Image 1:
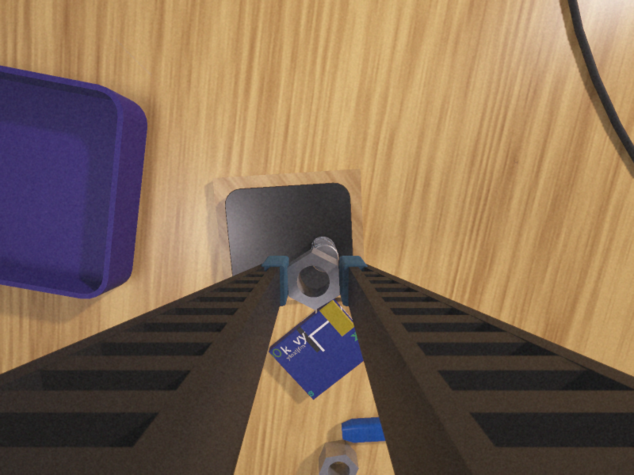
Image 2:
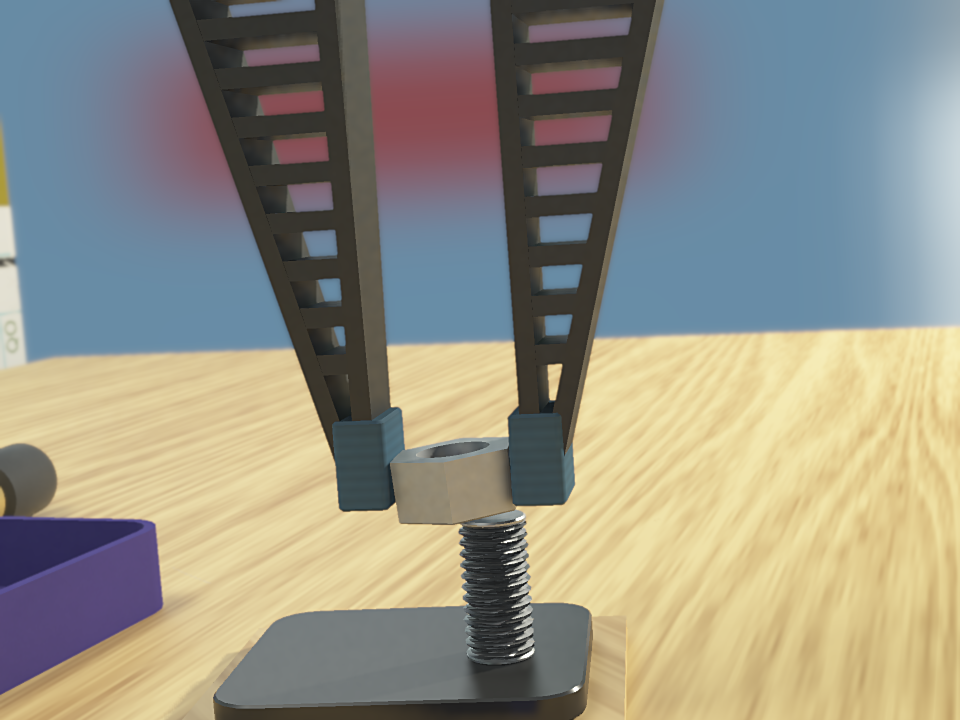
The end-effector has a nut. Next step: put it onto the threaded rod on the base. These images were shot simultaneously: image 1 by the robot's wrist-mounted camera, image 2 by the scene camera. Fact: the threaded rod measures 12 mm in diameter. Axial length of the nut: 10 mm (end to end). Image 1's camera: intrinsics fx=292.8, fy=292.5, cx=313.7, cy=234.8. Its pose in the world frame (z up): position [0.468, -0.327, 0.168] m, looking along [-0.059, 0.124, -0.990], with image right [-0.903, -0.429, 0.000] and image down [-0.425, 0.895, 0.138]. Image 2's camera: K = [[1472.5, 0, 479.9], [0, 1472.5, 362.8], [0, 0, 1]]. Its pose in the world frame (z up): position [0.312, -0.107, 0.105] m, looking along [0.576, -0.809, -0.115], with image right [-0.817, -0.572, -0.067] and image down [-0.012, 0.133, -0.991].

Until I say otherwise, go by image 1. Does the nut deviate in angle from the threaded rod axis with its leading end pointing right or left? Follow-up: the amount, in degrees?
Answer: right, 4°
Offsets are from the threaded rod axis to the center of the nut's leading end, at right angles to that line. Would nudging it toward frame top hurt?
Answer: No
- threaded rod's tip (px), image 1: (324, 258)
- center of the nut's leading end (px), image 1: (315, 274)
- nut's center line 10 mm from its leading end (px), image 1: (313, 281)
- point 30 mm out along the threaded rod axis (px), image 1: (328, 279)
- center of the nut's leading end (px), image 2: (461, 509)
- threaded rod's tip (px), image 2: (491, 515)
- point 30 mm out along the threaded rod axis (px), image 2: (479, 338)
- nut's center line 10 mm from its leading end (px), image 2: (452, 450)
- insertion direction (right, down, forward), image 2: [0.07, 0.99, 0.12]
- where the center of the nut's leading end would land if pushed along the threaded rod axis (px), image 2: (462, 524)
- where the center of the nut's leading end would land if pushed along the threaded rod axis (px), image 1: (315, 272)
